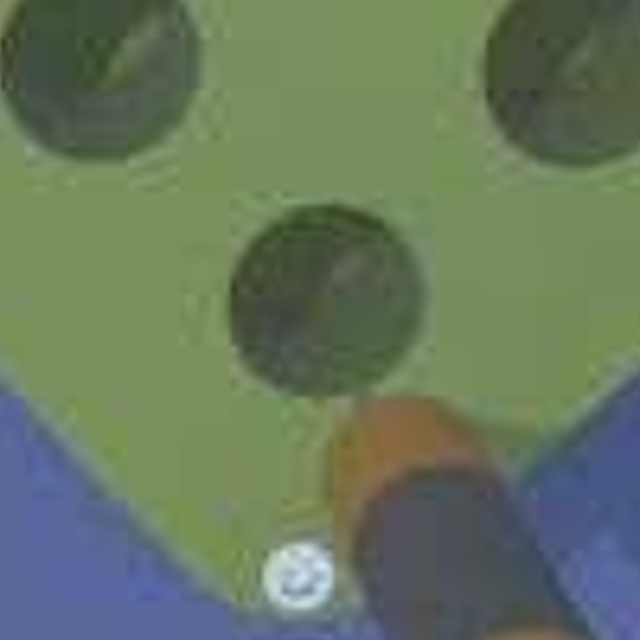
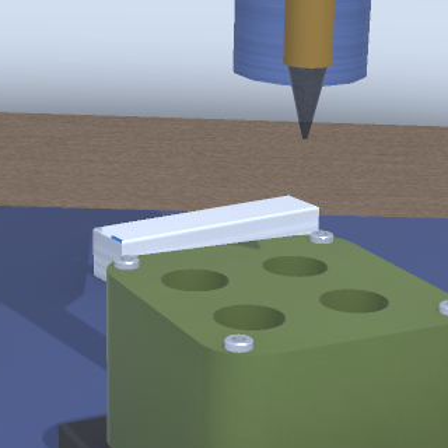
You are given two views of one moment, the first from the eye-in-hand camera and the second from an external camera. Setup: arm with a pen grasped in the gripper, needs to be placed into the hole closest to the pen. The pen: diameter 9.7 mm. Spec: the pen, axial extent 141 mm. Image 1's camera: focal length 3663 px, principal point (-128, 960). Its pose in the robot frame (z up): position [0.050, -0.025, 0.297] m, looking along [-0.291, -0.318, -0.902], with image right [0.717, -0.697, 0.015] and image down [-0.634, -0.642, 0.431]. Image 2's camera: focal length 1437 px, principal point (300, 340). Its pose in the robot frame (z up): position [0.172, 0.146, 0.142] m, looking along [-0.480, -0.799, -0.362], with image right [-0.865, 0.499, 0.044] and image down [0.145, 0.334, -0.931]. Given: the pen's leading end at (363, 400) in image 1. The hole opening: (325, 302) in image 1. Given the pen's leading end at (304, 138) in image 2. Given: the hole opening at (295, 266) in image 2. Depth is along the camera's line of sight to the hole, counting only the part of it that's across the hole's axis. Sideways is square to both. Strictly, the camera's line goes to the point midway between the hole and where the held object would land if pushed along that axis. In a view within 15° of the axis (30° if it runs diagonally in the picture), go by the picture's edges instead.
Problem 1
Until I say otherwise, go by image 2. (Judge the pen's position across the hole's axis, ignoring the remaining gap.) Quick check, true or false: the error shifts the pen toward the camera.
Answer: True
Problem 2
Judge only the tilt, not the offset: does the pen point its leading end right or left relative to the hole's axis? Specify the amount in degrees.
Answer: 1° right
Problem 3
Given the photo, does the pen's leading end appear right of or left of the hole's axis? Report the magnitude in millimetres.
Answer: 0.8 mm right
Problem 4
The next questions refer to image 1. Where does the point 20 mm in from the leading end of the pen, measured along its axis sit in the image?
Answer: (413, 498)
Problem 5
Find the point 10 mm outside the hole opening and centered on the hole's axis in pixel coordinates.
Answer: (344, 342)
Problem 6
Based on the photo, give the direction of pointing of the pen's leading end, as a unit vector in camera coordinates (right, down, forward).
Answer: [-0.02, -0.42, 0.91]
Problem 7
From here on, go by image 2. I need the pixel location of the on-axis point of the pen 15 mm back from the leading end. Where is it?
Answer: (307, 64)
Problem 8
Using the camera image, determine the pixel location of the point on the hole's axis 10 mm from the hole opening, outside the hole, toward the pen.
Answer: (297, 220)
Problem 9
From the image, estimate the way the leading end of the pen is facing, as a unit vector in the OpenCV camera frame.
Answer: [-0.03, 0.93, 0.37]
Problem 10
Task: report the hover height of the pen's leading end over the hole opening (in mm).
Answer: 27.5
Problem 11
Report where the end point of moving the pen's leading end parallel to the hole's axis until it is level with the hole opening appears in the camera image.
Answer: (298, 268)
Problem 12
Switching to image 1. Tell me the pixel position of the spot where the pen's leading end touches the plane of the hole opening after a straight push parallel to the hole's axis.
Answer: (310, 284)
